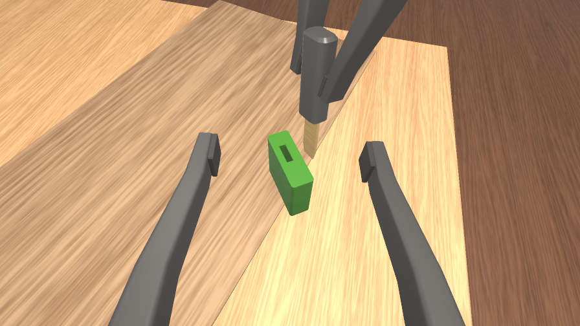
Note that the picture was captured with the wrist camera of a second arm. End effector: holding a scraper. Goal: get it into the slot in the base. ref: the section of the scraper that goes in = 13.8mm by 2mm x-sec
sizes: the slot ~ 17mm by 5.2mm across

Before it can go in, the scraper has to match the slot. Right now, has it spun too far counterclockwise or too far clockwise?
counterclockwise

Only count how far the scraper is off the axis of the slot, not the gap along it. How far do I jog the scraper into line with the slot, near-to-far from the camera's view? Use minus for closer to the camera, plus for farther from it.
+6.4 mm

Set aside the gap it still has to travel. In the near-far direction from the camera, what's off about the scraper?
It's too near the camera.

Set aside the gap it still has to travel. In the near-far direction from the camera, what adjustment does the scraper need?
Move it farther from the camera.

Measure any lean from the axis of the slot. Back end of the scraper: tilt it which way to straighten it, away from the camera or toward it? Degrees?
Toward the camera, 11.3°

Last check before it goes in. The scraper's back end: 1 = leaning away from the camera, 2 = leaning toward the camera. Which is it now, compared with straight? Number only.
1

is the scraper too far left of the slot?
no
